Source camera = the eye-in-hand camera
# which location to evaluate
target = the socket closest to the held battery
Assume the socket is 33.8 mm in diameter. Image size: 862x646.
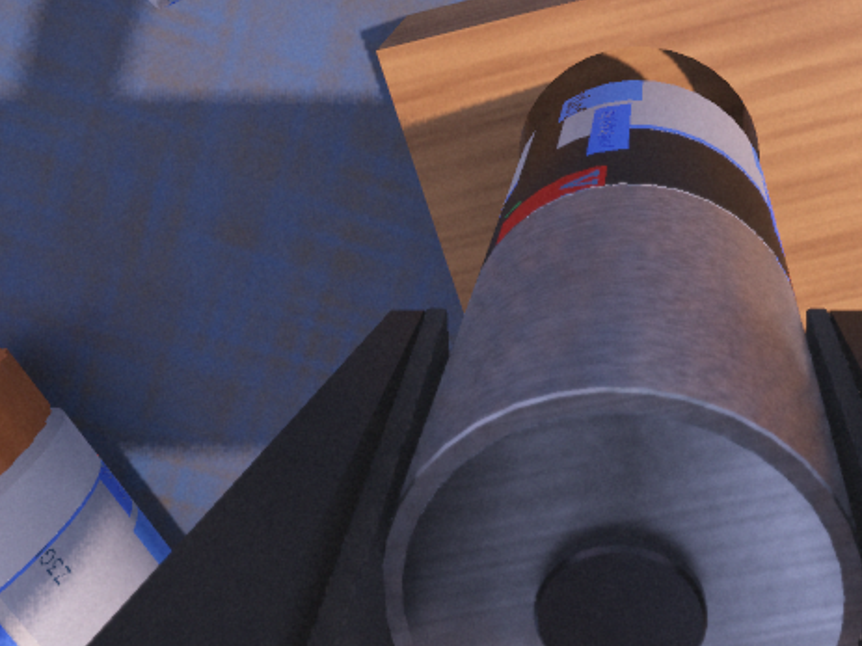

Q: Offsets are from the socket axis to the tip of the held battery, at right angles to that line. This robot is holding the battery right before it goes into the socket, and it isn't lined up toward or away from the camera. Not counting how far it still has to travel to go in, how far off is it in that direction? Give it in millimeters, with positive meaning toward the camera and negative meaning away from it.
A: -1.4 mm
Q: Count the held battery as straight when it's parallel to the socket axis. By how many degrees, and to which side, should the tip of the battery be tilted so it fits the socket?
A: 2° to the left
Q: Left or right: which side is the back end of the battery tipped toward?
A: Left
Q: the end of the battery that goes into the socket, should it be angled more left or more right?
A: left
